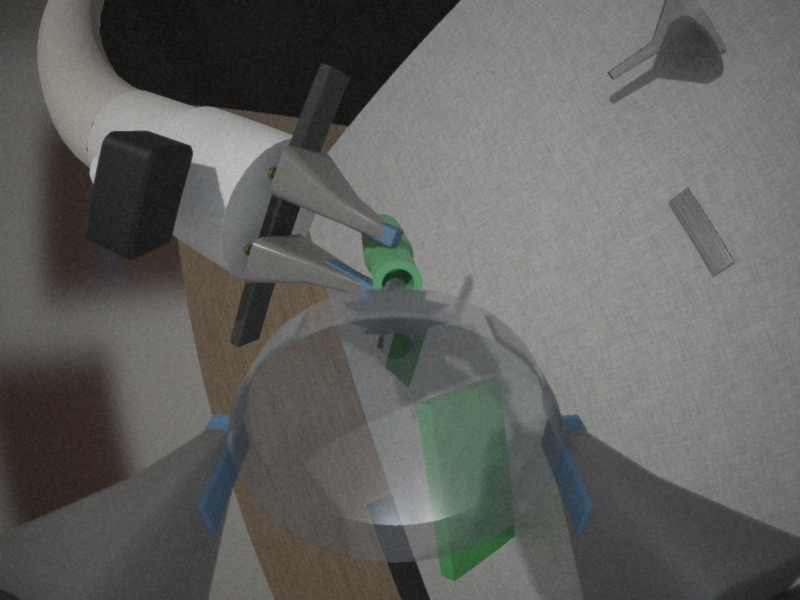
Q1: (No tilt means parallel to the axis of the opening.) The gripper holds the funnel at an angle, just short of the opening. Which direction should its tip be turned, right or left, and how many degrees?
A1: Left, 6 degrees
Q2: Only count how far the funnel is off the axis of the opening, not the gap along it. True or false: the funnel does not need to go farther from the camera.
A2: True
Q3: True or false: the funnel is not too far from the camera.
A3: False
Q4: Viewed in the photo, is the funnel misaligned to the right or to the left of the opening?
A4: Left
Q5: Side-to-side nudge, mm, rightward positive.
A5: 1.3 mm
